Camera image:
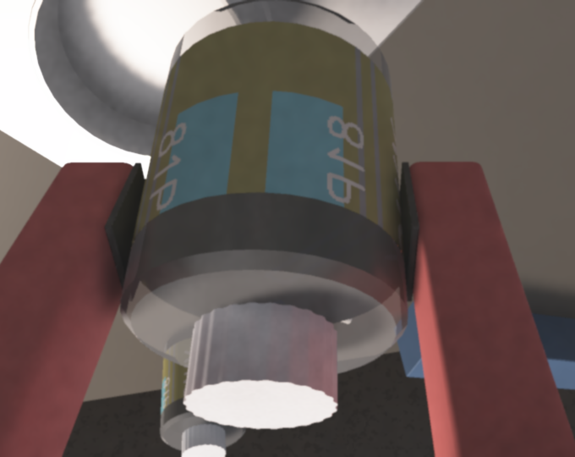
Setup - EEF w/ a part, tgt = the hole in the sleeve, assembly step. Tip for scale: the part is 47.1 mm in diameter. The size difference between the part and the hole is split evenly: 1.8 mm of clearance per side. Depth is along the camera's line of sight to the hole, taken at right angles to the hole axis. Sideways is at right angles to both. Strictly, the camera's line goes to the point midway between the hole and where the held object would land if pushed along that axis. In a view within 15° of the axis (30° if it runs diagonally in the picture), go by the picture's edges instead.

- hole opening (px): (144,66)
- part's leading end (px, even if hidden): (281,85)
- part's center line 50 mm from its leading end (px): (268,290)
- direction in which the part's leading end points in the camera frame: [0.00, -0.83, 0.55]
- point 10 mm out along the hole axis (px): (133,84)
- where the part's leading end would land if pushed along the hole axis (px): (286,55)
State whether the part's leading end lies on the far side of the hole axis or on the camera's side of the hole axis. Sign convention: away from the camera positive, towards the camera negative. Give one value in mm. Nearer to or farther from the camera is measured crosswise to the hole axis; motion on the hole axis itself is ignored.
-17.3
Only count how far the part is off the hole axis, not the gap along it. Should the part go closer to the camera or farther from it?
Farther
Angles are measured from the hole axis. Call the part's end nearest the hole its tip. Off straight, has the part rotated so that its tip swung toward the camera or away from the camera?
Toward the camera
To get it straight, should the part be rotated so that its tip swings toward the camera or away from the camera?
Away from the camera
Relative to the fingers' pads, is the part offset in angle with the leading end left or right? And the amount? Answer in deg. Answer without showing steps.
0 degrees
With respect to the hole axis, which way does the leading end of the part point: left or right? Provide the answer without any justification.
left
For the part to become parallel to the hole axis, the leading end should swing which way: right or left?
right
